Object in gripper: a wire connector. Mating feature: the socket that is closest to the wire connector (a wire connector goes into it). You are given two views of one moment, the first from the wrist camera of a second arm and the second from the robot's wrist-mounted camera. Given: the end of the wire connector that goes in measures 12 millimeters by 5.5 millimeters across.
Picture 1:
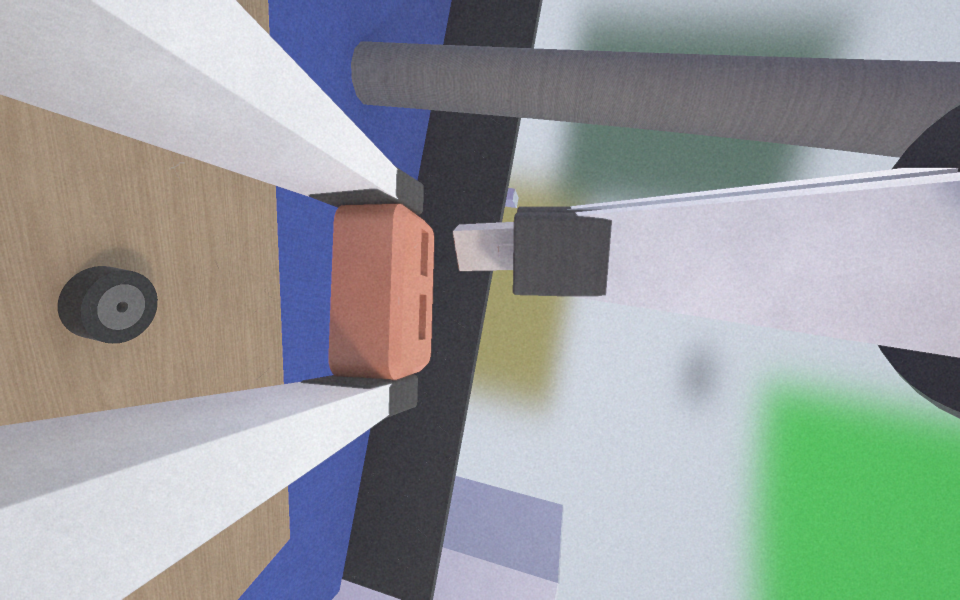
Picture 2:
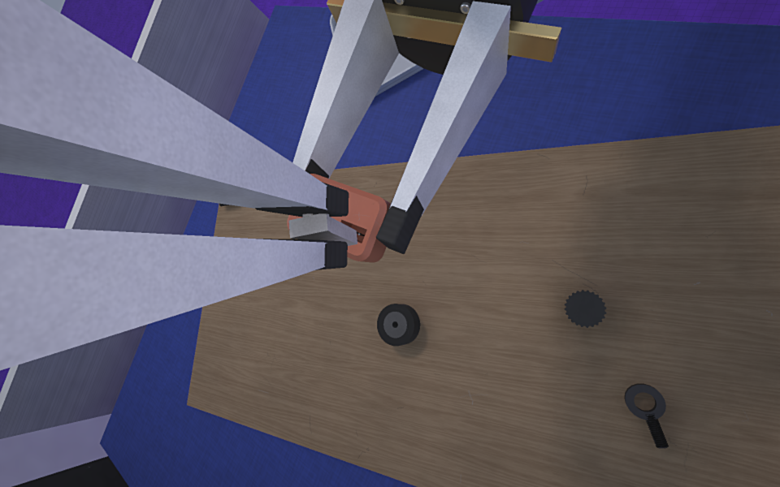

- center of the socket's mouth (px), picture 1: [424, 253]
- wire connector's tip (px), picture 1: [458, 247]
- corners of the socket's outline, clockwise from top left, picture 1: [421, 228], [428, 232], [427, 277], [420, 274]
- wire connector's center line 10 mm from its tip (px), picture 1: [492, 246]
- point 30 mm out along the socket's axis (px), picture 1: [531, 252]
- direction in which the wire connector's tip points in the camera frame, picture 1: [-0.96, 0.00, 0.27]
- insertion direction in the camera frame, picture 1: [-0.98, -0.02, 0.19]
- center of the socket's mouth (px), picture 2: [351, 231]
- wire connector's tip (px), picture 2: [343, 240]
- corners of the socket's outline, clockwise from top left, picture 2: [341, 219], [367, 229], [361, 243], [336, 233]
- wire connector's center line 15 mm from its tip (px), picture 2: [325, 232]
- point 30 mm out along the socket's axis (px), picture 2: [314, 221]
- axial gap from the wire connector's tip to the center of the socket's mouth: 0.0087 m
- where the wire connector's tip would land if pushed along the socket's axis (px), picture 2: [352, 242]
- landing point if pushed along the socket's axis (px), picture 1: [429, 248]
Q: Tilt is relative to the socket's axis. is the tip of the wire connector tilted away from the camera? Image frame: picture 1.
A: yes
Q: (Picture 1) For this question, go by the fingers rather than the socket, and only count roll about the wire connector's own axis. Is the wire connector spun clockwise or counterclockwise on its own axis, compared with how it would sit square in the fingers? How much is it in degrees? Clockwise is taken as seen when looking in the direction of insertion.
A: 11.0° counterclockwise
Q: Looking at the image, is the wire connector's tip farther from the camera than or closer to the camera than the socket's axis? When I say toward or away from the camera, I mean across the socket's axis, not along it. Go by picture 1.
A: farther
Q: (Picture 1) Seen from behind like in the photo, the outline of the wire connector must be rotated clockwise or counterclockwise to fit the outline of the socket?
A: clockwise
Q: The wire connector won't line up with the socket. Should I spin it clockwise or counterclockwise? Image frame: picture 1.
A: Spin it 30.9° clockwise.
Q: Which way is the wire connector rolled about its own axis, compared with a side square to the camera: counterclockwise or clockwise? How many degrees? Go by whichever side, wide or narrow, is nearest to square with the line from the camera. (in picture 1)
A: 20.9° counterclockwise
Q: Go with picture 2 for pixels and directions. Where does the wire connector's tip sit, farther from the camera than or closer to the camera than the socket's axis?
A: closer
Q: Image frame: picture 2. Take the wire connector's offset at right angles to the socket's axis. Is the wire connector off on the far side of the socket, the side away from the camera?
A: No
